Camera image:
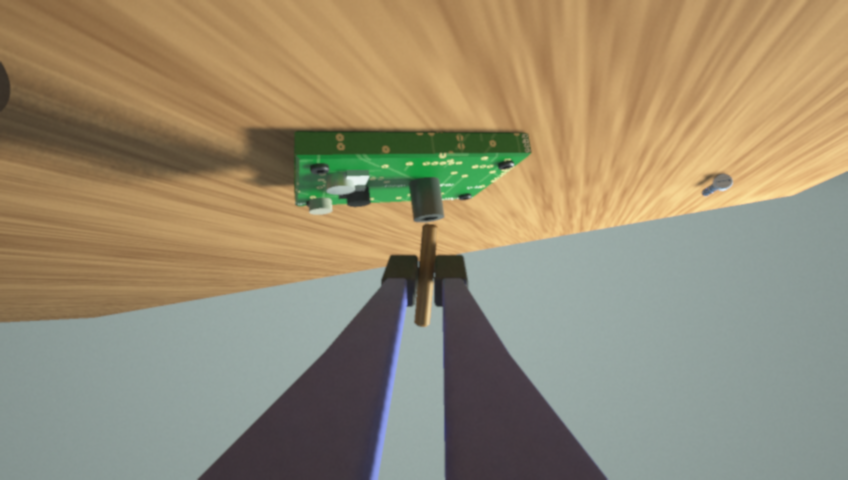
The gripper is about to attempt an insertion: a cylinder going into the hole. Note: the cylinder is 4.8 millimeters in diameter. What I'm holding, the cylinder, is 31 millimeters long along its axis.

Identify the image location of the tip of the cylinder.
(430, 224)
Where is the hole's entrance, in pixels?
(428, 218)
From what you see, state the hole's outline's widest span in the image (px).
18 px
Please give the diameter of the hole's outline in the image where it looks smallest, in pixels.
4 px
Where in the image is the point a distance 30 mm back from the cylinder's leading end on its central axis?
(422, 321)
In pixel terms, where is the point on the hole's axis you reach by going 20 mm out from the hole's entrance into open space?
(438, 285)
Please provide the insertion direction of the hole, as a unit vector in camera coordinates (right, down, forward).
[-0.13, -0.98, 0.18]
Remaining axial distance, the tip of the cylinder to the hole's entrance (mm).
2 mm
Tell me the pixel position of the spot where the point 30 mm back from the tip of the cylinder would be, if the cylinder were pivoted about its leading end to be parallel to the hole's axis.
(444, 325)
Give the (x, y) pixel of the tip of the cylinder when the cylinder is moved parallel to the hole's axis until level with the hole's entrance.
(429, 218)
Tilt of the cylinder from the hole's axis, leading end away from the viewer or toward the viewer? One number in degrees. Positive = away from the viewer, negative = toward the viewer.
-17
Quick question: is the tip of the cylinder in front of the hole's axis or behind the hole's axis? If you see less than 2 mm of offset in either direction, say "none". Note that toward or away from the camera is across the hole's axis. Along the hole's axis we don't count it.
none
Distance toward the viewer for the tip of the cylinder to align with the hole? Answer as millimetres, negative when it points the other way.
0
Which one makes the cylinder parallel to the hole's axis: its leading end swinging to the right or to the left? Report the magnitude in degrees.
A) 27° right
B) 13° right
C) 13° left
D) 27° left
C
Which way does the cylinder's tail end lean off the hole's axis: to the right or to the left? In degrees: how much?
left, 13°
